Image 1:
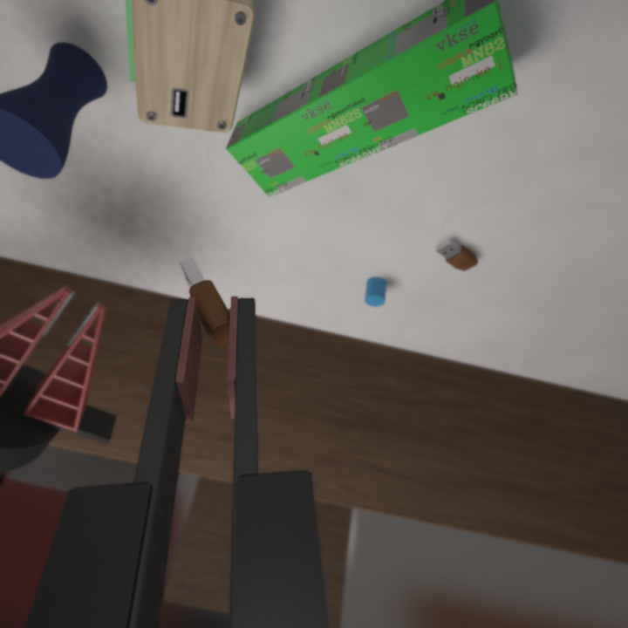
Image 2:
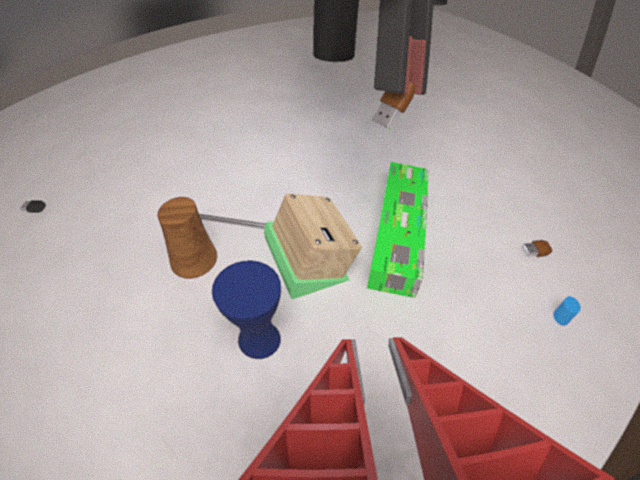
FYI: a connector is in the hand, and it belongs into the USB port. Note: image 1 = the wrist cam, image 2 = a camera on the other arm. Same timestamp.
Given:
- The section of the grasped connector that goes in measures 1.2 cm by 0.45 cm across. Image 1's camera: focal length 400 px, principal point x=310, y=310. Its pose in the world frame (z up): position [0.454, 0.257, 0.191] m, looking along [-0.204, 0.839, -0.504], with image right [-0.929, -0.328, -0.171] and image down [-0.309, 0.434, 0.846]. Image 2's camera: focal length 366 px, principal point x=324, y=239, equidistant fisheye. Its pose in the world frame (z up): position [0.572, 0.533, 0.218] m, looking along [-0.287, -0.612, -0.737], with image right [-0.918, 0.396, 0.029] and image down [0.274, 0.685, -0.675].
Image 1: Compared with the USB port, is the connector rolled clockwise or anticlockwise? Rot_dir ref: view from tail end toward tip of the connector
anticlockwise
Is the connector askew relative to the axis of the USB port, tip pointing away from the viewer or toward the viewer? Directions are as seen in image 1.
away
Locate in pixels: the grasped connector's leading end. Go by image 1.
x=189, y=270
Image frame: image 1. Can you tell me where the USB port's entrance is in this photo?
x=179, y=103
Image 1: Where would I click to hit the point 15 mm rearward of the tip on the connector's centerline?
x=206, y=302
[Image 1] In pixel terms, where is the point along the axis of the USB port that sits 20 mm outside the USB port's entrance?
x=184, y=137
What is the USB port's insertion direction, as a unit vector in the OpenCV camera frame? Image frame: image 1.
[-0.21, -0.90, 0.38]
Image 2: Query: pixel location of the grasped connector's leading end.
x=380, y=124
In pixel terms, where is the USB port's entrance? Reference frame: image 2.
x=327, y=234
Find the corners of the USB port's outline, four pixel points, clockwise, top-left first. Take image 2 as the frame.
x=320, y=227, x=326, y=228, x=334, y=240, x=328, y=240
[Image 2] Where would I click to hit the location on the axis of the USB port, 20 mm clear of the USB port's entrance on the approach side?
x=339, y=211
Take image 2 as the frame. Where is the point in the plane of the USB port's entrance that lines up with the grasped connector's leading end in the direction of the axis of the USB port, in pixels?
x=322, y=234
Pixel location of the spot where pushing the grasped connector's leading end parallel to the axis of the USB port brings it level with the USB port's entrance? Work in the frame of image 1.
x=170, y=102
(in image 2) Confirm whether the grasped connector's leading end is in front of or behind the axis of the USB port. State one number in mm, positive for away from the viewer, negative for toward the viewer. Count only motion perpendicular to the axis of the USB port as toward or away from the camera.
-2.5
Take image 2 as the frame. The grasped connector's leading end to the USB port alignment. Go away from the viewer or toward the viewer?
away
